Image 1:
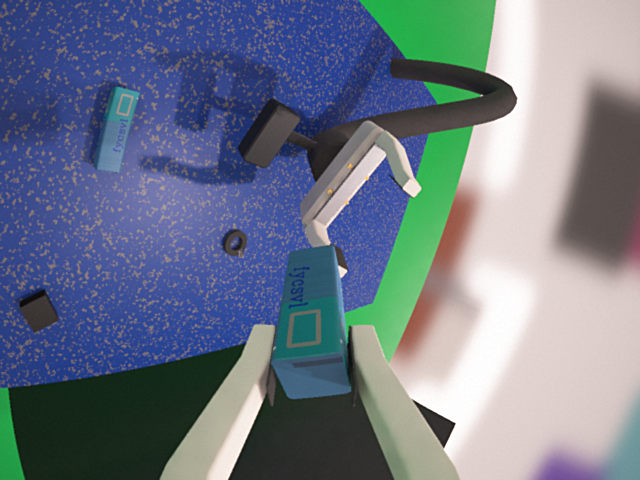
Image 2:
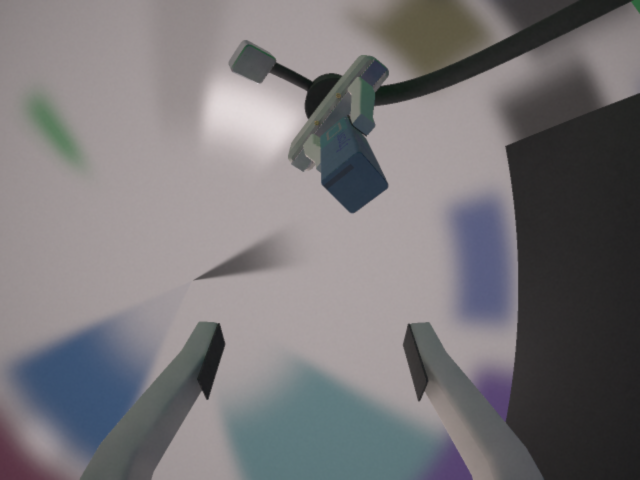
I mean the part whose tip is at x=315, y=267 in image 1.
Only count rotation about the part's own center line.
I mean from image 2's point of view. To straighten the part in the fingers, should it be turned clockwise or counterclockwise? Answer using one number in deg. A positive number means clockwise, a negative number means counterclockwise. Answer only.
-11

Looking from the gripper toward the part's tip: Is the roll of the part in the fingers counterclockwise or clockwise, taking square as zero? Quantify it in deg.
counterclockwise, 11°

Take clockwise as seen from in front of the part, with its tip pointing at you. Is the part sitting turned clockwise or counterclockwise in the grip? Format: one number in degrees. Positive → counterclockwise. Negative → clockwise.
-11
